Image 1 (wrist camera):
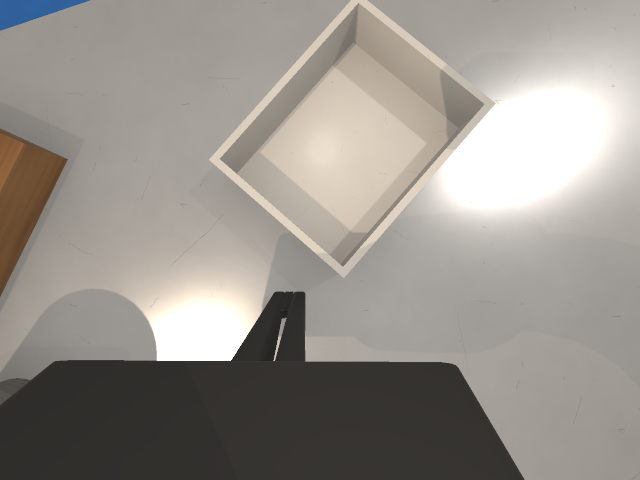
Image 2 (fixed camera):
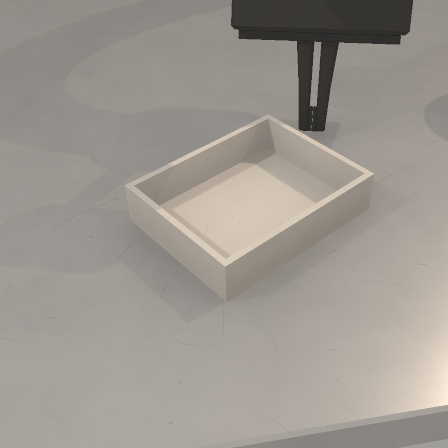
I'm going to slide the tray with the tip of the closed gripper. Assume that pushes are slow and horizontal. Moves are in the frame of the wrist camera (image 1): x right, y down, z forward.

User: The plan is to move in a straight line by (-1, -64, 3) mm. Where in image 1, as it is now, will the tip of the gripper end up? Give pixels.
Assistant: (287, 186)

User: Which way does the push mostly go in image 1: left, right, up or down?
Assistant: up

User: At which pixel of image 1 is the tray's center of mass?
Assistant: (347, 146)

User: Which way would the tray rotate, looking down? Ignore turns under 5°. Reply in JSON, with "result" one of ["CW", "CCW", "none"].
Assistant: {"result": "CW"}
